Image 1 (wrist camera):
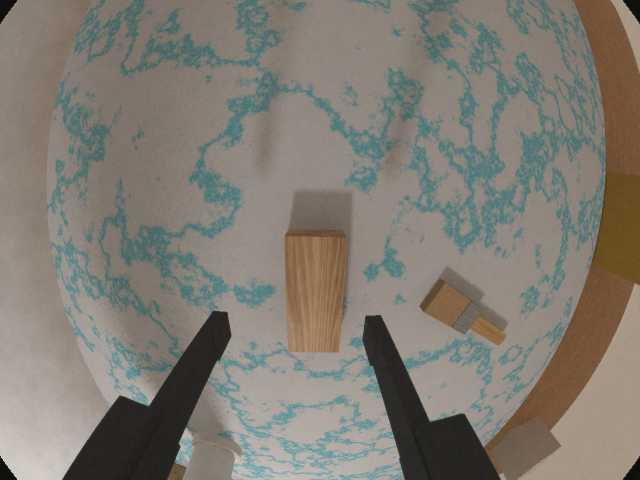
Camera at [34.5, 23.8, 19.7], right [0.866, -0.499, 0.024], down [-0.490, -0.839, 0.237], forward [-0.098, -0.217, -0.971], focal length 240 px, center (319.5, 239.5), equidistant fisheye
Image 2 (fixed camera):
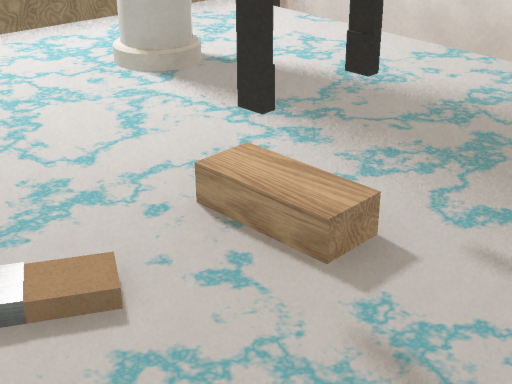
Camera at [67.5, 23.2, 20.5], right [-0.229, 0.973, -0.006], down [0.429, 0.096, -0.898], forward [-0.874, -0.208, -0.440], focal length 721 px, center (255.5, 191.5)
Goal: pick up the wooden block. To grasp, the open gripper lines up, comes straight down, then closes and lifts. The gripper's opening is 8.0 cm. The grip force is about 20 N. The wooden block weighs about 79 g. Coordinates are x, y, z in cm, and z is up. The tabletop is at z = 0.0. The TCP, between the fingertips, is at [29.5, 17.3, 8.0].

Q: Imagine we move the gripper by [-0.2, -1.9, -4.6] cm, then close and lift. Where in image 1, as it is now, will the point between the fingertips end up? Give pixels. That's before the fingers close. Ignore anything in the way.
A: [310, 312]

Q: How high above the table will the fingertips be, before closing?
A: 3.4 cm

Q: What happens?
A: The fingers miss it, and close on air.

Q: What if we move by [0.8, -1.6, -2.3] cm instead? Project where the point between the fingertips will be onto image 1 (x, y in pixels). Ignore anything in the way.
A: [320, 321]

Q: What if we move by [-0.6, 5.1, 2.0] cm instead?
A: [222, 276]
